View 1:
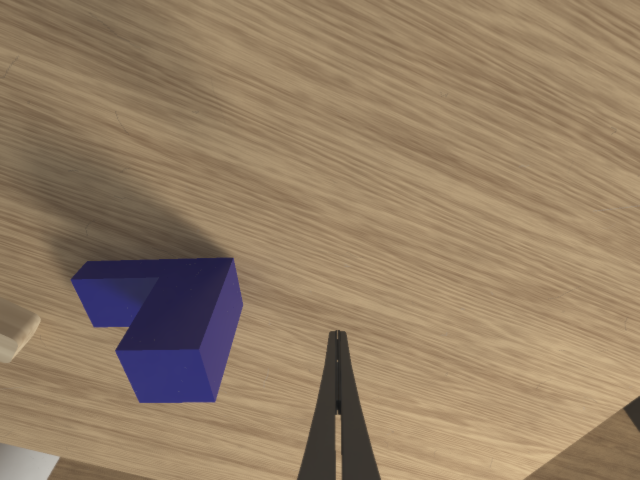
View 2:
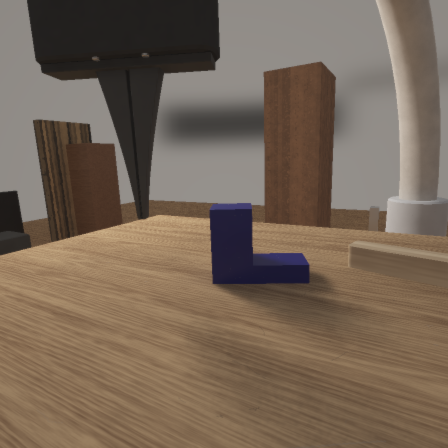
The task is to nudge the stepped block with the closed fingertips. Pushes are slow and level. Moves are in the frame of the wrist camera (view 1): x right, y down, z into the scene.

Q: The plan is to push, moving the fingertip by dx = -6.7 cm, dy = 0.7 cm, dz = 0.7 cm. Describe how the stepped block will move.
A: It slides, and turns counterclockwise by about 5° (seen from above).

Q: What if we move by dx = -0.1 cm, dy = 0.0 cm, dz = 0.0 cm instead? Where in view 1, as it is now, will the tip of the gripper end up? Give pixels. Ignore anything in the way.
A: (334, 336)

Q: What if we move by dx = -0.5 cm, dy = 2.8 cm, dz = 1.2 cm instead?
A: (323, 397)
